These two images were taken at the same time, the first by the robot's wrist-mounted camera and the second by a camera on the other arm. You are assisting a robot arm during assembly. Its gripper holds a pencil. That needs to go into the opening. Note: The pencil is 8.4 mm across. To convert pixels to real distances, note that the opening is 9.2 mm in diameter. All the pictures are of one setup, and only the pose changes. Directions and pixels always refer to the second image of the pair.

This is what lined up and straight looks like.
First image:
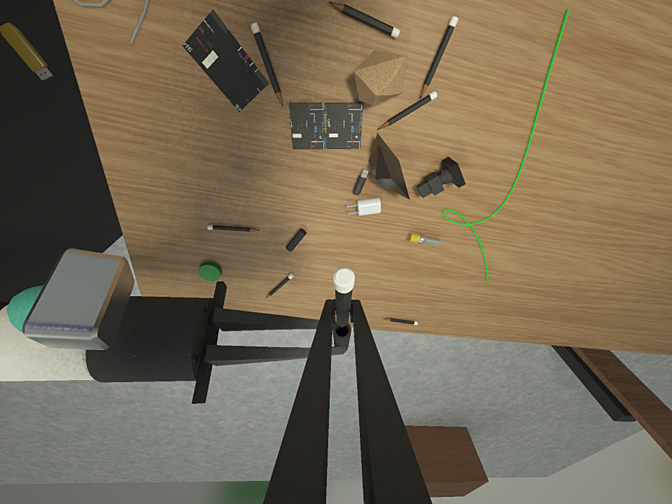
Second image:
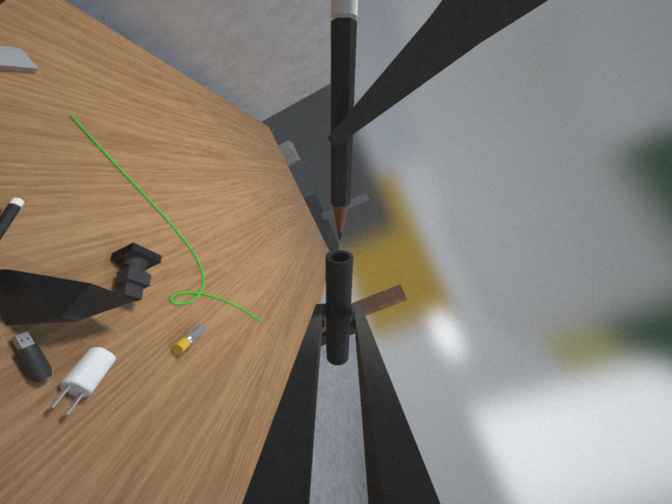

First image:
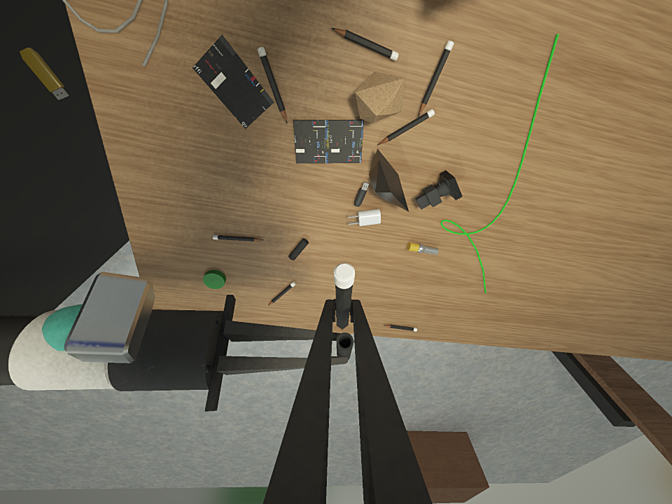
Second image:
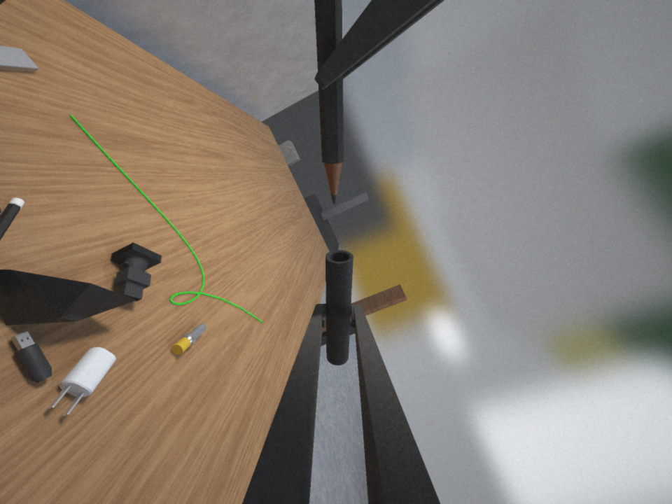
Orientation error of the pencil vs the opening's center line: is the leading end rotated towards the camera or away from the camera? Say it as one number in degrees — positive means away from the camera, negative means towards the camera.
0

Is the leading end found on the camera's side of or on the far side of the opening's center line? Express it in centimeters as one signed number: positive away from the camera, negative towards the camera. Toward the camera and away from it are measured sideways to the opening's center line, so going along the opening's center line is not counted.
-0.2
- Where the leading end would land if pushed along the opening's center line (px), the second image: (333, 258)
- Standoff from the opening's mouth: 2.6 cm

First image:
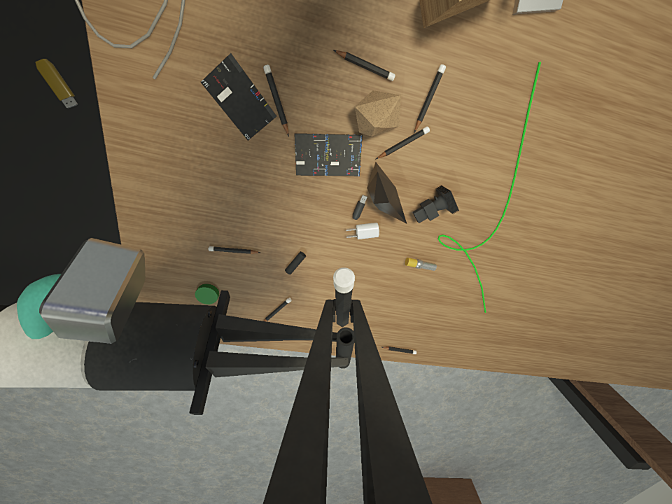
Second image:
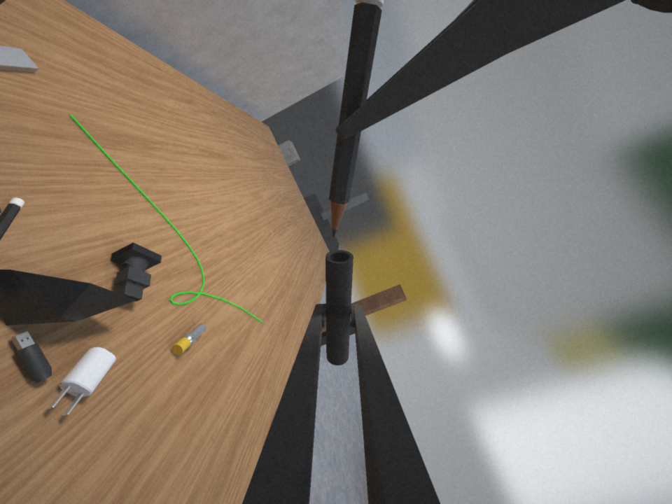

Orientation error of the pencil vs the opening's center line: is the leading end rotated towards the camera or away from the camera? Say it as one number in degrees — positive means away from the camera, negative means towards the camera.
1

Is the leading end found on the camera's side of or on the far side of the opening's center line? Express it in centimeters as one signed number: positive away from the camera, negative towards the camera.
-0.3
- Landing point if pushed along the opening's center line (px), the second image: (333, 259)
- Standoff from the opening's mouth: 1.1 cm

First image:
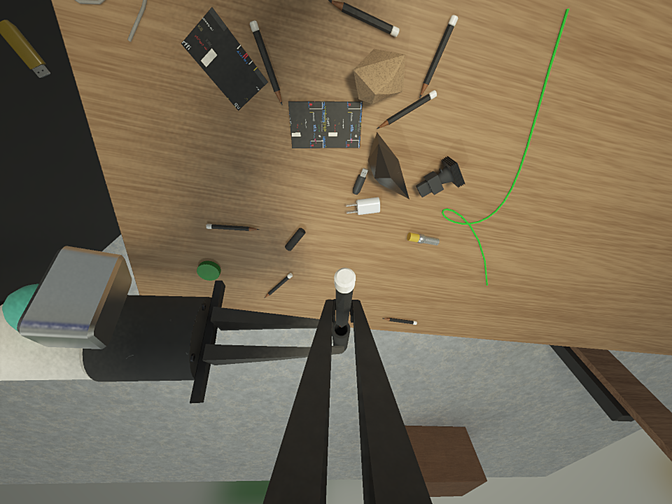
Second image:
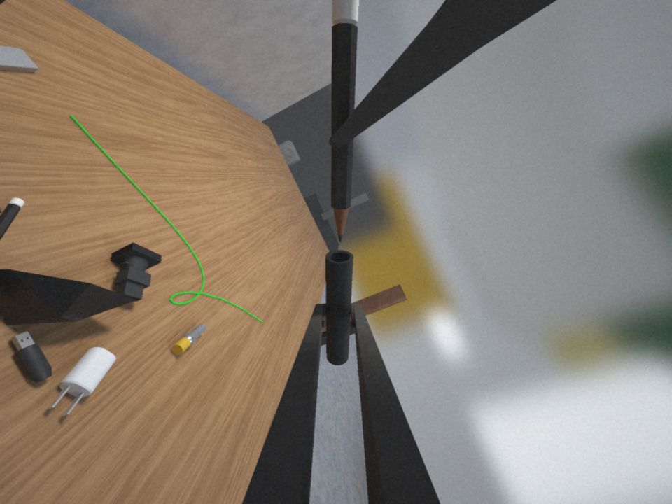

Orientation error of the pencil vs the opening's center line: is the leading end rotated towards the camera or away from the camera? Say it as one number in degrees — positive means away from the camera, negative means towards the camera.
0

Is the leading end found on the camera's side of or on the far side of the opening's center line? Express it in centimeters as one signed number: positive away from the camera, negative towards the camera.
0.0
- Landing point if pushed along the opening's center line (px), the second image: (339, 256)
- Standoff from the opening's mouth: 0.8 cm

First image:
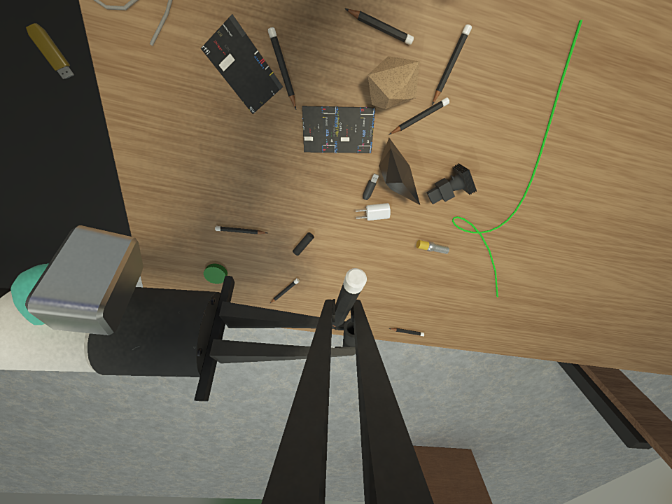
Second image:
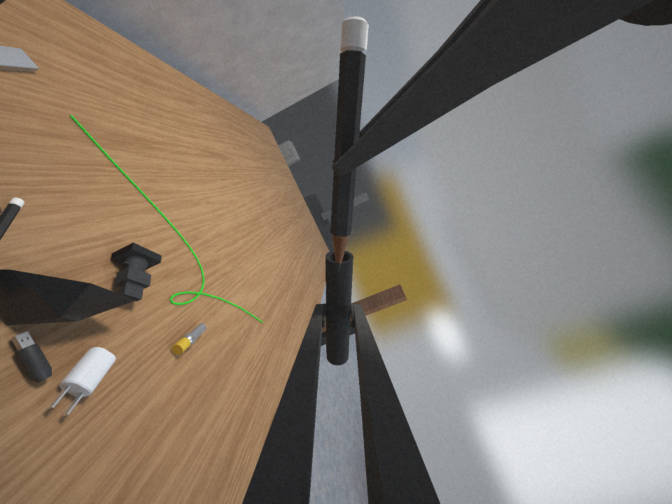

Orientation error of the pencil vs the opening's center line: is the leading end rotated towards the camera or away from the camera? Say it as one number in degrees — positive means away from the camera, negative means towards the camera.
-7

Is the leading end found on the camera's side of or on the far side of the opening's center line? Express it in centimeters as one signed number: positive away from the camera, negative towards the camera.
-1.3
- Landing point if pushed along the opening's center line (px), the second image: (338, 271)
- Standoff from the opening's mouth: 0.0 cm

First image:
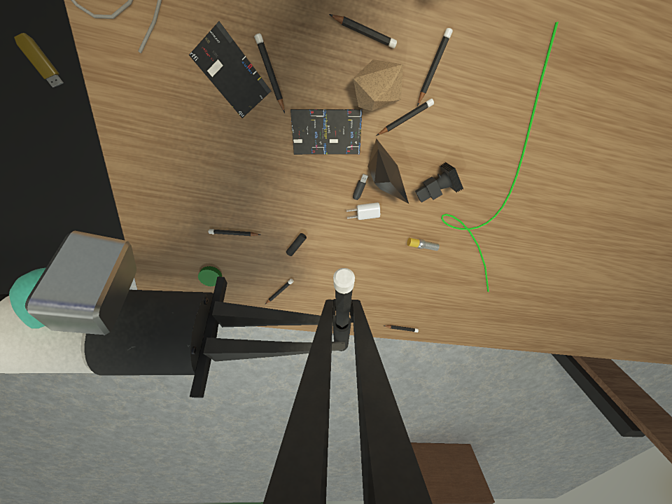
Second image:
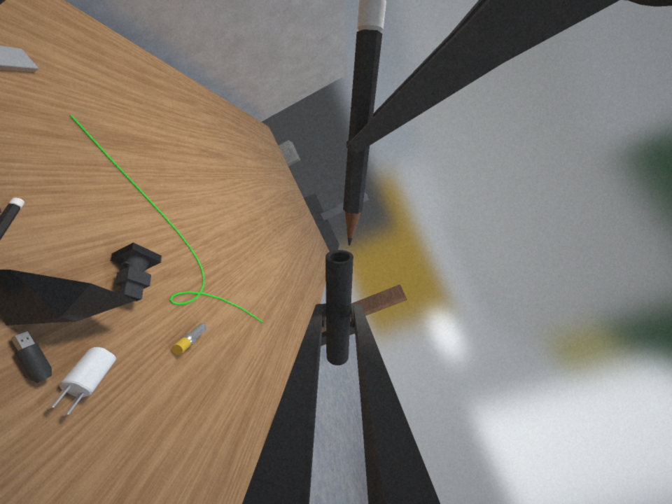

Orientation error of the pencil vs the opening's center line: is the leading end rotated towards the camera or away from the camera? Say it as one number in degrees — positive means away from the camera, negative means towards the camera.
0
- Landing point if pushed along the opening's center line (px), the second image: (348, 256)
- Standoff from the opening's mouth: 0.6 cm
